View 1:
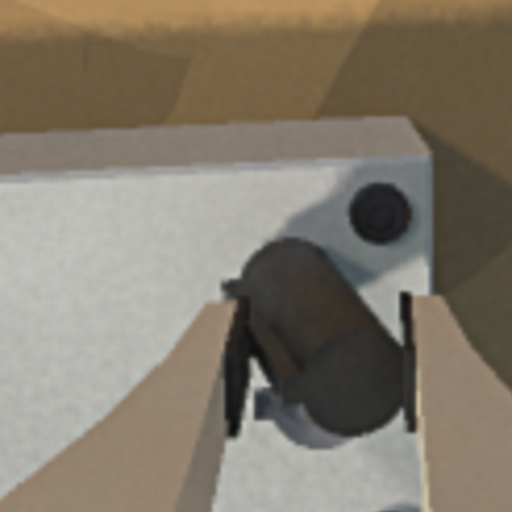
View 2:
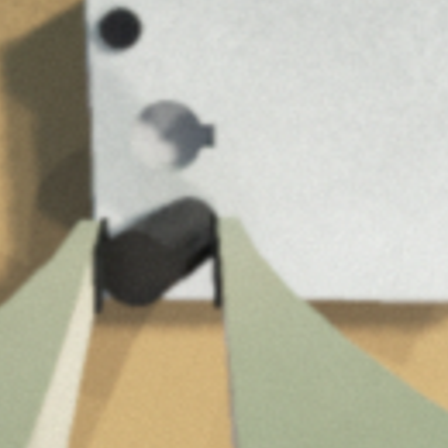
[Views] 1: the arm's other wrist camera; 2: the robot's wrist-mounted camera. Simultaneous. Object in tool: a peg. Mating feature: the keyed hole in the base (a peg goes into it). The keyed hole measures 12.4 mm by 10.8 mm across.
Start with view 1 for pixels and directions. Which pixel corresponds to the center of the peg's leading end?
[287, 286]

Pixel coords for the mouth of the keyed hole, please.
[322, 400]

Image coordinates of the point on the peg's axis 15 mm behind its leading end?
[325, 339]

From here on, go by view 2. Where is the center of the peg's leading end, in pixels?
[189, 230]

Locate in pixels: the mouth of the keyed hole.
[167, 136]

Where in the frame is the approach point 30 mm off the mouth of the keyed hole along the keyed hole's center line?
[133, 176]

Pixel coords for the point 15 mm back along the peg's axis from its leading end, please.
[159, 251]

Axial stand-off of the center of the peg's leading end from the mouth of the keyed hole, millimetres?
3.2 mm

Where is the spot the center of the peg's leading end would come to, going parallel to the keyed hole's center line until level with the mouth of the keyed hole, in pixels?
[192, 225]

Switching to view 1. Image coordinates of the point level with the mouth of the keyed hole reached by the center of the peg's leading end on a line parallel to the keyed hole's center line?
[285, 276]

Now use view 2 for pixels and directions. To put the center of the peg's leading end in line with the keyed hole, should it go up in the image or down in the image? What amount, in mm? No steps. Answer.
13.2 mm up

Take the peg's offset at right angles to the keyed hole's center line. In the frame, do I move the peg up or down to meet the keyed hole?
up

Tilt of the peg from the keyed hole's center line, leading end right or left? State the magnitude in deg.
9° right

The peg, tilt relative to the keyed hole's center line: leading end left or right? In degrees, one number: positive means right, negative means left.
9

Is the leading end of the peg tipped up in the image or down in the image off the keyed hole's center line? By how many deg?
3° down

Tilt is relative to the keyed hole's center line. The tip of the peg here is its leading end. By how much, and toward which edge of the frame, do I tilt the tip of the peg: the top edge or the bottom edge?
3° toward the top edge
